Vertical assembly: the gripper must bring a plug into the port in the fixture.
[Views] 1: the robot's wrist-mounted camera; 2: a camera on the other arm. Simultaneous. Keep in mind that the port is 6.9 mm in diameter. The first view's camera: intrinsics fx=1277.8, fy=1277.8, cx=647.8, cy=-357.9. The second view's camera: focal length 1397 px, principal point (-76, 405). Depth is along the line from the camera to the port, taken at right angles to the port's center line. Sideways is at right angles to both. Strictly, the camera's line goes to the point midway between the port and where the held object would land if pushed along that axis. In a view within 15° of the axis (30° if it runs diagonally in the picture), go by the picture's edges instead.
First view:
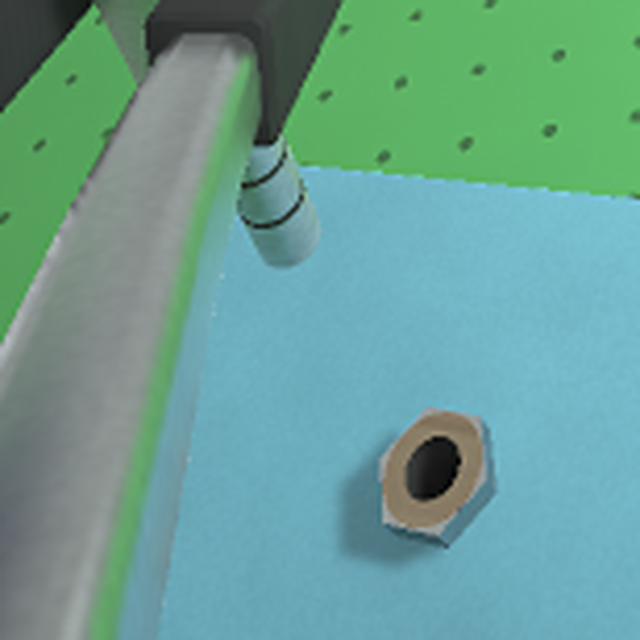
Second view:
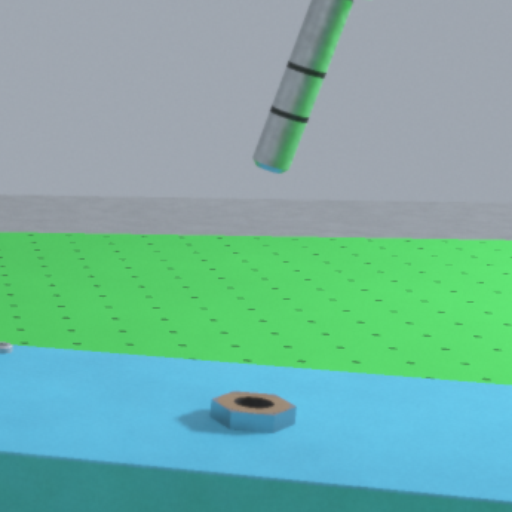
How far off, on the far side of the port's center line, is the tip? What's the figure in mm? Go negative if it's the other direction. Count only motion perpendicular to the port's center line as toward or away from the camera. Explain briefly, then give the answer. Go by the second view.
The second view: tip at (268, 168), port at (253, 402)
The first view: tip at (291, 241), port at (432, 468)
Let g be the gap along the axis, d the offset away from the second view's camera, and s the offset to the right in the second view
s ≈ -1.1 mm
In the second view it looks 39.1 mm out along the axis: 0.96 g + 0.29 d = 39.1
In the first view it looks 3.1 mm across the axis (right is positive): 0.88 d + 0.48 s = 3.1
Solving: g = 39.5 mm, d = 4.1 mm
=> 4.1
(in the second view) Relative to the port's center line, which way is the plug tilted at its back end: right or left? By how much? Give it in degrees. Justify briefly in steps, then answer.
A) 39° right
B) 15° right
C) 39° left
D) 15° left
Tip at (268, 168)
20 mm back along its center line: (313, 51)
If it were straight, that would be at (280, 45)
The difference has a component of 33.8 px right
At about 6.36 px/mm, that's 33.8 / 6.36 = 5.3 mm
Its back end leans asin(5.3 / 20) = 15° that way, so its tip points left
=> B
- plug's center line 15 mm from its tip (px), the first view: (256, 164)
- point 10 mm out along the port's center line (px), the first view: (398, 426)
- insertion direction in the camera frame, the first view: [0.29, 0.80, 0.52]
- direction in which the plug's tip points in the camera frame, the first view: [0.04, 0.78, 0.63]
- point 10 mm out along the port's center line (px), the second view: (258, 346)
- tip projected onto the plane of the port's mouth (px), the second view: (247, 395)
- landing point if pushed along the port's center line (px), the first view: (438, 428)
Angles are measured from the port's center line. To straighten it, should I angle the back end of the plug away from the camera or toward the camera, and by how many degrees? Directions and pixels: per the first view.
Away from the camera, 14 degrees
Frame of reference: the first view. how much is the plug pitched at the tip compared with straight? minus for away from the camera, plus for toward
-14°
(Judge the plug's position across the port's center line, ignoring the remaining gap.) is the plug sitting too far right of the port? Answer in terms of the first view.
yes
